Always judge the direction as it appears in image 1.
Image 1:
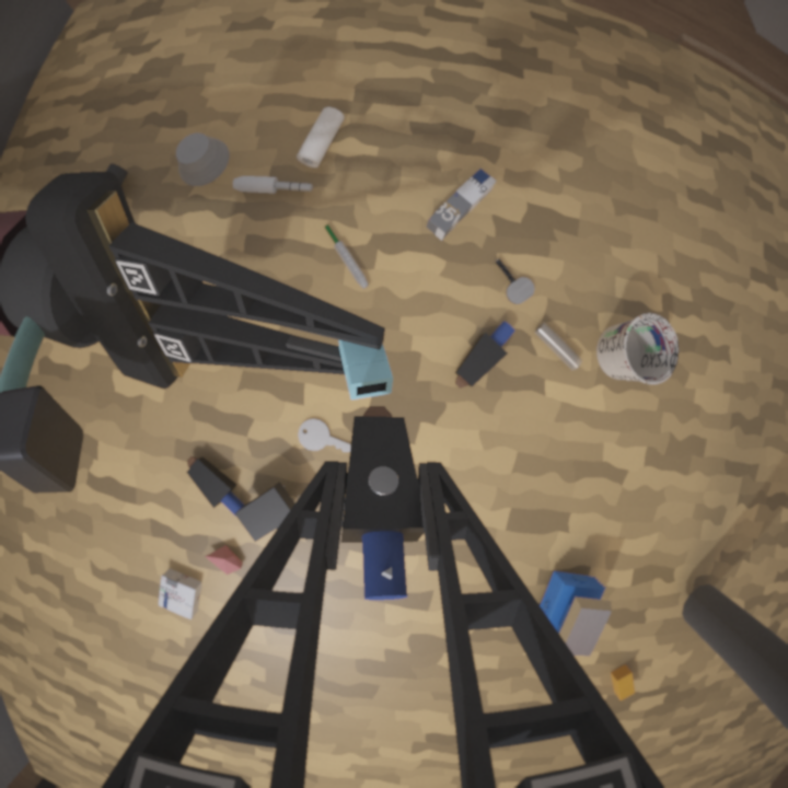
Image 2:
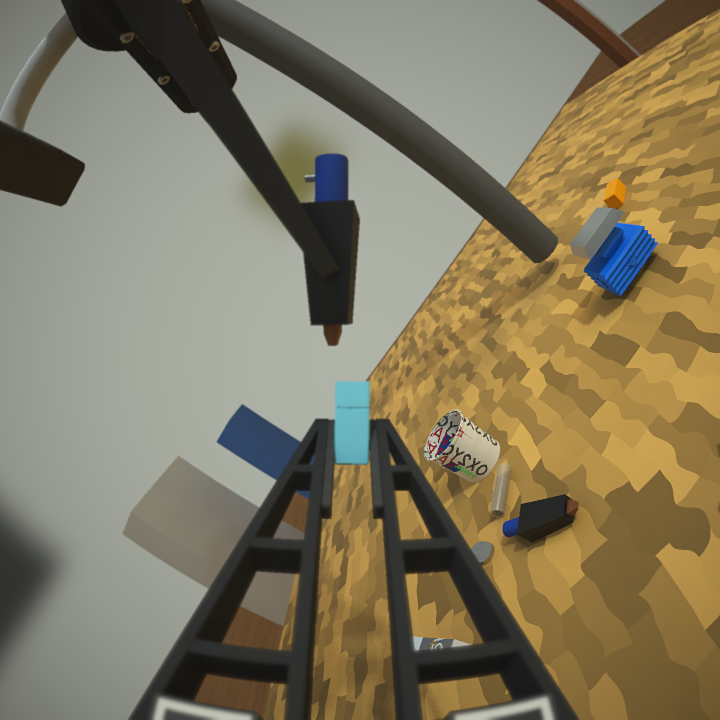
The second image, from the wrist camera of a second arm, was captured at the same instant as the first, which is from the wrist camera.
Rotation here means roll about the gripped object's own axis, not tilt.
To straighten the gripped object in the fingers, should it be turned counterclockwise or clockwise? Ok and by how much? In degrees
Counterclockwise, 6.7°

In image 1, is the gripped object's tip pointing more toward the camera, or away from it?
Away
